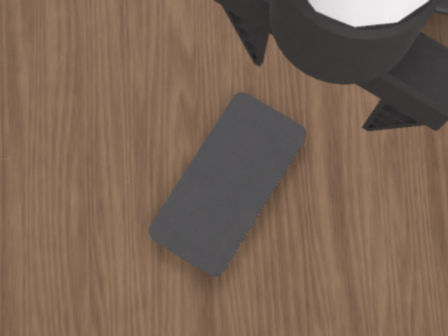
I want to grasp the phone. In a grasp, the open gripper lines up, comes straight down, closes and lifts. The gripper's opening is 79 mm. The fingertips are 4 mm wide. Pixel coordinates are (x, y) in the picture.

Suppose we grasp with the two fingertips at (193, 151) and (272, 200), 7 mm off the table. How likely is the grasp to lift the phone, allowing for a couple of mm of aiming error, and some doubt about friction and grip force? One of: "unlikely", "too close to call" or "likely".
too close to call
